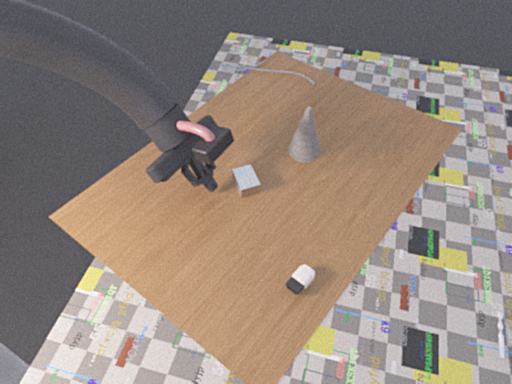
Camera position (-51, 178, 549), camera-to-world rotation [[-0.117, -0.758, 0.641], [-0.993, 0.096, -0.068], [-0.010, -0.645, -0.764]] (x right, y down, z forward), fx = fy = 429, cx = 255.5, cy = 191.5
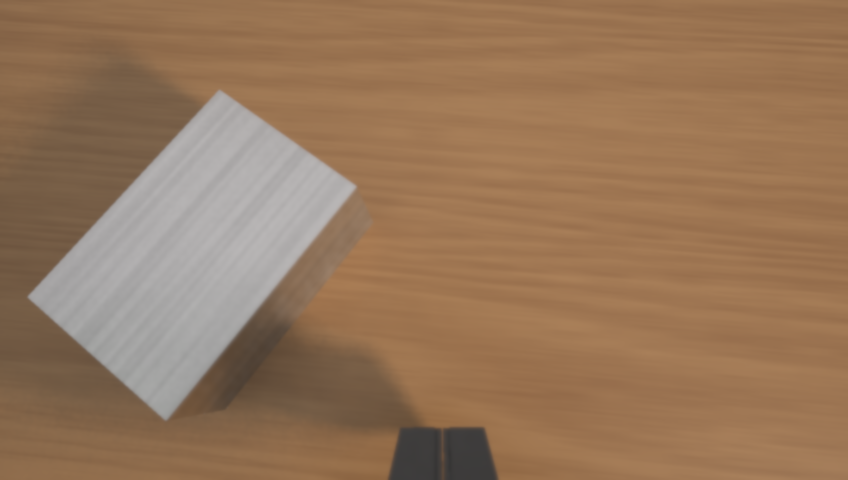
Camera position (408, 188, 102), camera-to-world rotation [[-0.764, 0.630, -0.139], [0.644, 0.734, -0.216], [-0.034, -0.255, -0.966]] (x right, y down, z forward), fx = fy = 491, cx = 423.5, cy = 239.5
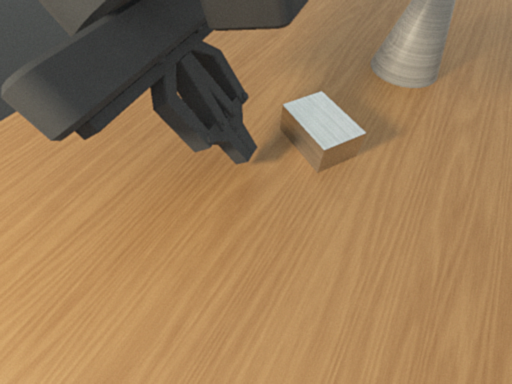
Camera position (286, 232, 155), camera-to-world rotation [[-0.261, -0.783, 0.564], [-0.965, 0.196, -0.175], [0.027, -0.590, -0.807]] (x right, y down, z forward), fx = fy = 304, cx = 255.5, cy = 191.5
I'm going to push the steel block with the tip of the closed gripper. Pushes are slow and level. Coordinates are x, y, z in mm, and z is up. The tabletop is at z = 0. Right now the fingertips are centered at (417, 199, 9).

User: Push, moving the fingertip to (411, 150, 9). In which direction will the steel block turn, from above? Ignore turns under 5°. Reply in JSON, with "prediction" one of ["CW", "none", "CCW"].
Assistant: {"prediction": "CCW"}

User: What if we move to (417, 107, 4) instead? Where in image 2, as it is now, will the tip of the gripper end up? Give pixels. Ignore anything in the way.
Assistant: (178, 112)
